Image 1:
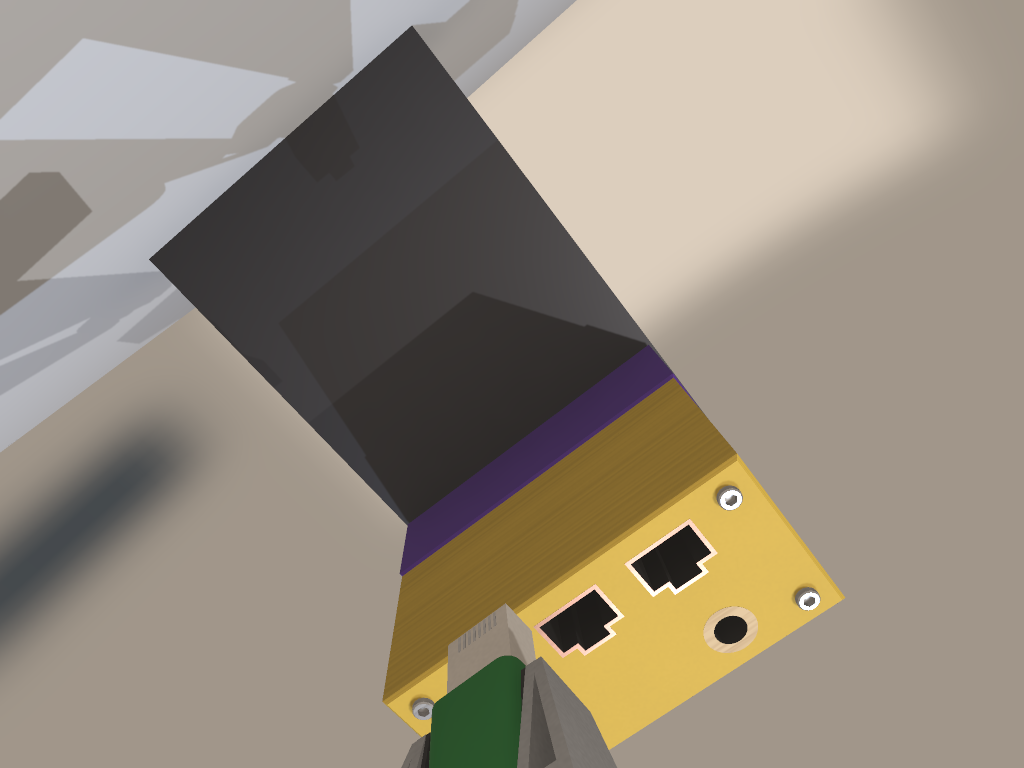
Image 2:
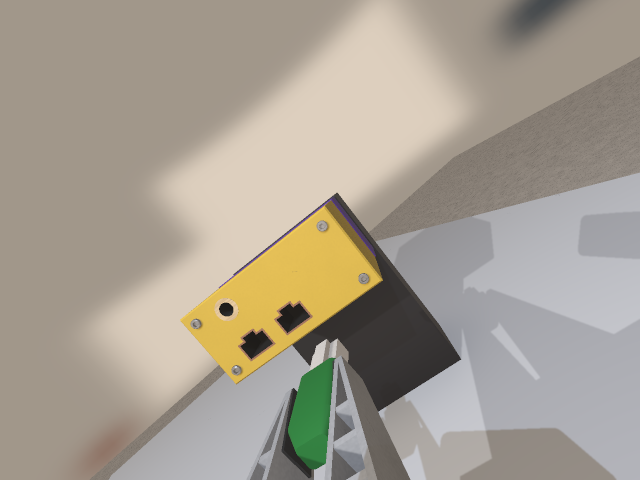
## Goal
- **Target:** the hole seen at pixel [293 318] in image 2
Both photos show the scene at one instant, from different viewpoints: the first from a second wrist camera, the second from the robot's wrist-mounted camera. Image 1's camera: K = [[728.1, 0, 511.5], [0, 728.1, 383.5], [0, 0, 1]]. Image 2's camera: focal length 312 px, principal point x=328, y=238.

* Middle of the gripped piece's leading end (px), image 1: x=489, y=636
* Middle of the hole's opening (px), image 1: x=578, y=621
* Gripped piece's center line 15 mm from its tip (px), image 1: x=493, y=704
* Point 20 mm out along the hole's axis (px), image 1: x=596, y=703
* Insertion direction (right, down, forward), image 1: [-0.05, -0.32, 0.95]
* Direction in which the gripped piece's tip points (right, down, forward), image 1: [-0.07, -0.29, 0.96]
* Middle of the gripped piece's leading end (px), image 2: x=330, y=353
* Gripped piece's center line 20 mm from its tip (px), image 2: x=325, y=389
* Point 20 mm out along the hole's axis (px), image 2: x=283, y=342
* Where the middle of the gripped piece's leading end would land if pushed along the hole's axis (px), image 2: x=332, y=336
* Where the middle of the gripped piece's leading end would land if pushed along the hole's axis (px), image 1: x=488, y=588

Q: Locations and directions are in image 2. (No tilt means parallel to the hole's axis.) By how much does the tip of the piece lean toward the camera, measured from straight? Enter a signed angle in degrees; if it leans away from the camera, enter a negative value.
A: 2°

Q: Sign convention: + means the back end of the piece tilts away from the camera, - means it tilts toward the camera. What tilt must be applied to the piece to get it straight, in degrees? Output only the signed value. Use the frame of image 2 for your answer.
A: -2

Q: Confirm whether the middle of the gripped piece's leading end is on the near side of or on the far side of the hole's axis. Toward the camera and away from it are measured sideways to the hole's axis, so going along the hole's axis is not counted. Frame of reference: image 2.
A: Far side

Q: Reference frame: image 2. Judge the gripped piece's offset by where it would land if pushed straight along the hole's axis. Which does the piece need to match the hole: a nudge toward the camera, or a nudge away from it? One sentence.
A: It needs a nudge toward the camera.

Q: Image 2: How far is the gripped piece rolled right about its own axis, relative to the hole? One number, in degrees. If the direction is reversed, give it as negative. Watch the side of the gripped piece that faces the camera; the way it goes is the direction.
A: 0

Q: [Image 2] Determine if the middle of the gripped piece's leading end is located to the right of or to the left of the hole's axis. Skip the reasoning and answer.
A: Right

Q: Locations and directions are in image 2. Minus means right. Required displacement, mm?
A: 17 mm

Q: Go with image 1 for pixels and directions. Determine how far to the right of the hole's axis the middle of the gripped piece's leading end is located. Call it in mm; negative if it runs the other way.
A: -15

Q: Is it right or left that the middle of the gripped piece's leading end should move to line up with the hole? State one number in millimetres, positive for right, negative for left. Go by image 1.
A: 15

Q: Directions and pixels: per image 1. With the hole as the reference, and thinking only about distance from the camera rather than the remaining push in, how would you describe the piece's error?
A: Closer to the camera than the target

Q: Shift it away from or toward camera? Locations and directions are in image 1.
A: Away
